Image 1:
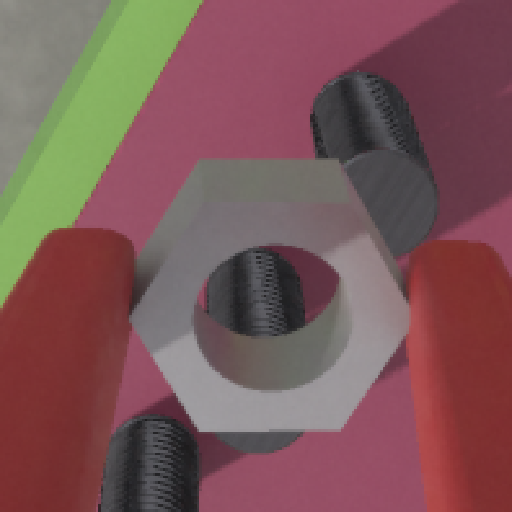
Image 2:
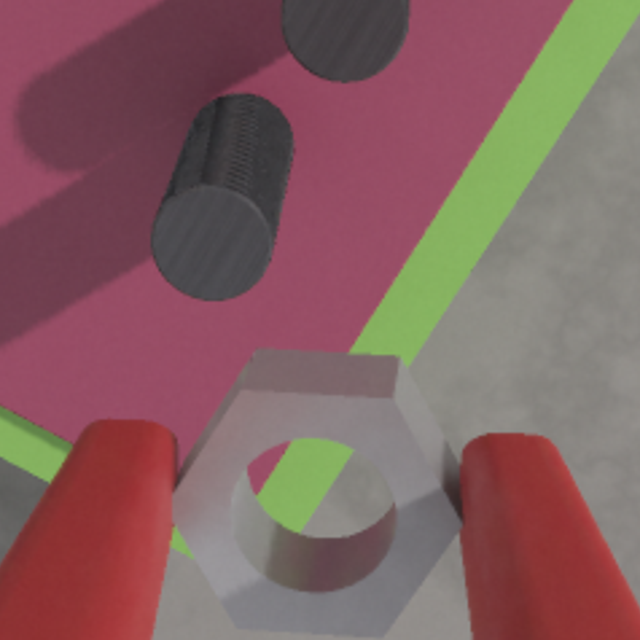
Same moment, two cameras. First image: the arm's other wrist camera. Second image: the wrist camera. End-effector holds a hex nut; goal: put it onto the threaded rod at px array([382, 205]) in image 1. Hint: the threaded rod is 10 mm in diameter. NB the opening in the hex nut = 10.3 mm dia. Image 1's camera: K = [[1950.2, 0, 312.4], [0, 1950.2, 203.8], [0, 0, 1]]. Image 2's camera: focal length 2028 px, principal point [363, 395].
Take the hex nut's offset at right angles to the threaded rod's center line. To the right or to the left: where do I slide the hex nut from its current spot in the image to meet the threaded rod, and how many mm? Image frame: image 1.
To the right, 9.4 mm
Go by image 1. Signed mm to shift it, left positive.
-9.4 mm
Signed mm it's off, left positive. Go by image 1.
9.4 mm
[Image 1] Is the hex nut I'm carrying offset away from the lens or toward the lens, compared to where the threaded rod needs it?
It's offset toward the lens.
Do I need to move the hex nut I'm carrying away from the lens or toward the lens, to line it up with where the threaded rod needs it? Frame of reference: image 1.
I need to move it away from the lens.
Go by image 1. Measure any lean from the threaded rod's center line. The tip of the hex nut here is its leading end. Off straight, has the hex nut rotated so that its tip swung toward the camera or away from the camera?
Toward the camera
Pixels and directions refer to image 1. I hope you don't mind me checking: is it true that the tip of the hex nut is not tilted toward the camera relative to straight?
No
